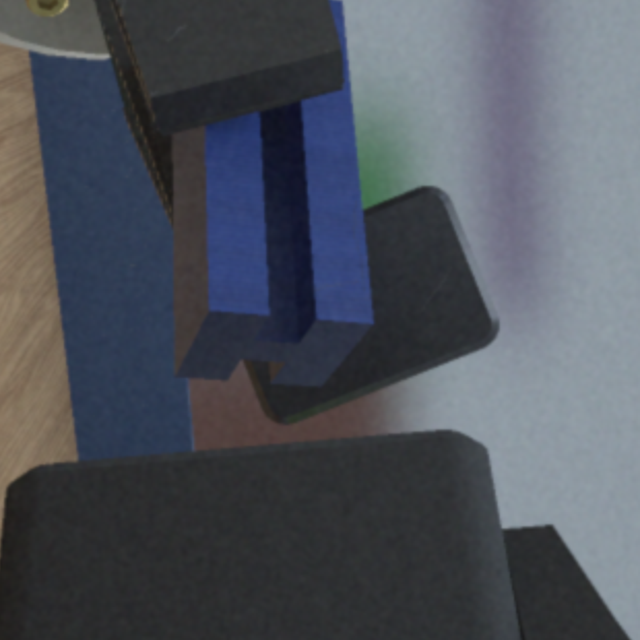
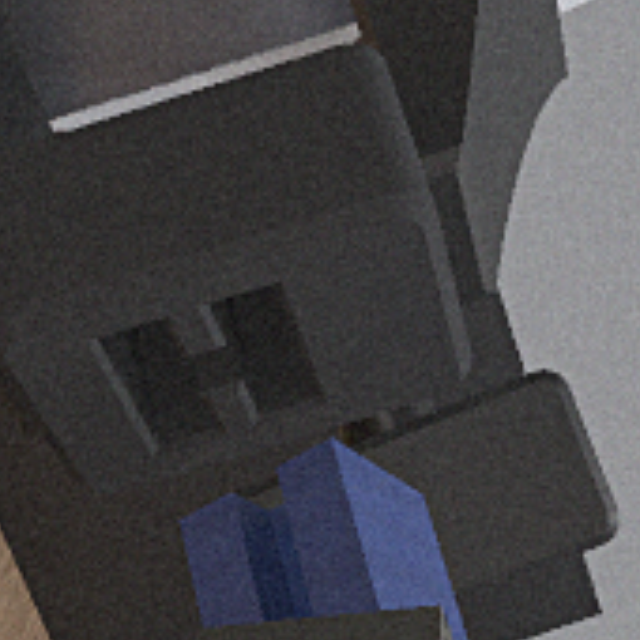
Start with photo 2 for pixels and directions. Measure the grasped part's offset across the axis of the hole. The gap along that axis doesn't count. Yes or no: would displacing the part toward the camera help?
Yes
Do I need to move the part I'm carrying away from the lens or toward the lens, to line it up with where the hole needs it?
I need to move it toward the lens.
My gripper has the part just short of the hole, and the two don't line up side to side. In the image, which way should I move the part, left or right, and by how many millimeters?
Left, 4.2 mm
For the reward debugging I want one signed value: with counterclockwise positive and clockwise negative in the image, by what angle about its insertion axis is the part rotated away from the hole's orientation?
21°
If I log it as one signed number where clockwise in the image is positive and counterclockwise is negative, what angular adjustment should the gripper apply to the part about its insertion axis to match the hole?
21°
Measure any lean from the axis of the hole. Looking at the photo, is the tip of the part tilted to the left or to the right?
To the left.
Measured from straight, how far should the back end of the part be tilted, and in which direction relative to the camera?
8°, toward the camera
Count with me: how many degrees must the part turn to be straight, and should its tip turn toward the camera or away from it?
8 degrees, away from the camera.
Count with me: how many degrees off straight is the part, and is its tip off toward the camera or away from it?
8 degrees, toward the camera.
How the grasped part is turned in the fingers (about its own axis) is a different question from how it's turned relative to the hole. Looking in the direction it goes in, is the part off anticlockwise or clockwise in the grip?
anticlockwise
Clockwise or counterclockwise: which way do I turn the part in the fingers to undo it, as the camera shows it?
clockwise
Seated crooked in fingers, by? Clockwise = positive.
-21°
